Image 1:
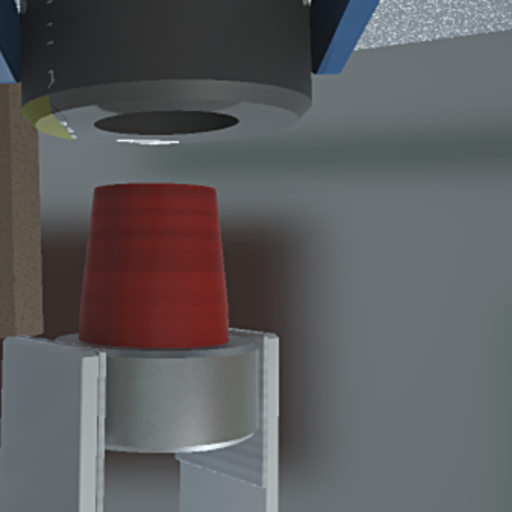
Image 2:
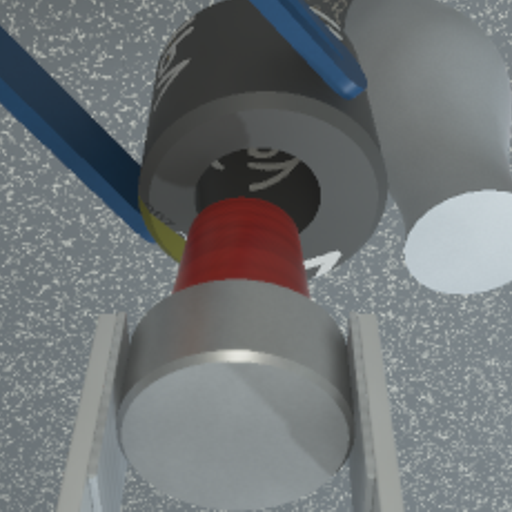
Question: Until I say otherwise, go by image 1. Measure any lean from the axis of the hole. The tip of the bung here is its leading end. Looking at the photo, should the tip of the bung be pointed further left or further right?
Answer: It should be pointed further left.
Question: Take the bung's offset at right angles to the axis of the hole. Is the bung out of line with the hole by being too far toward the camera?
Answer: Yes
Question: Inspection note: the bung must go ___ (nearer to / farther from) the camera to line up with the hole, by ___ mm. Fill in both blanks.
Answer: Farther from, 2.0 mm
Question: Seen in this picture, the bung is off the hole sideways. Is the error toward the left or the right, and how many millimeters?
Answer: Toward the left, 2.3 mm
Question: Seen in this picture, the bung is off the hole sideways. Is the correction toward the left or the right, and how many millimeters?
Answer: Toward the right, 2.3 mm
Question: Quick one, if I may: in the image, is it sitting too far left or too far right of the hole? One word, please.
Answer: left
